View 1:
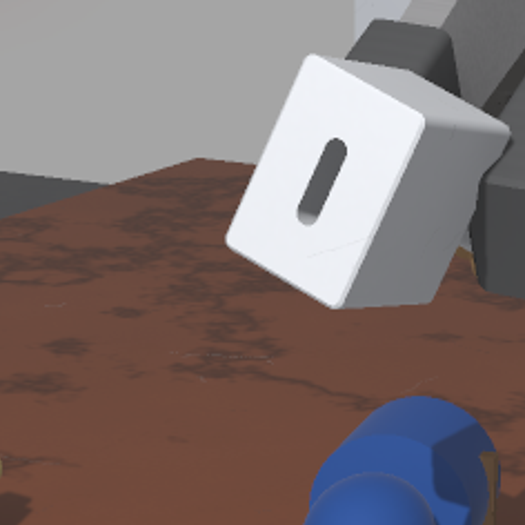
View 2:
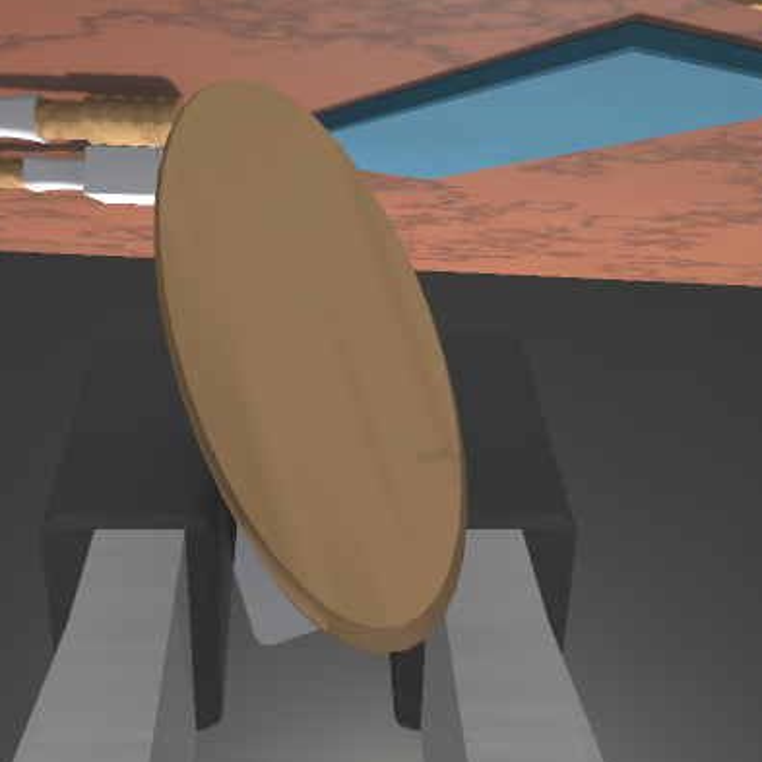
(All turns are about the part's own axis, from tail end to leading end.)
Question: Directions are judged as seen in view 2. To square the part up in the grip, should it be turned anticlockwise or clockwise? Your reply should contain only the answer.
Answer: Clockwise

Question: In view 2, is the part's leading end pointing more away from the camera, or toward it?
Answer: Away
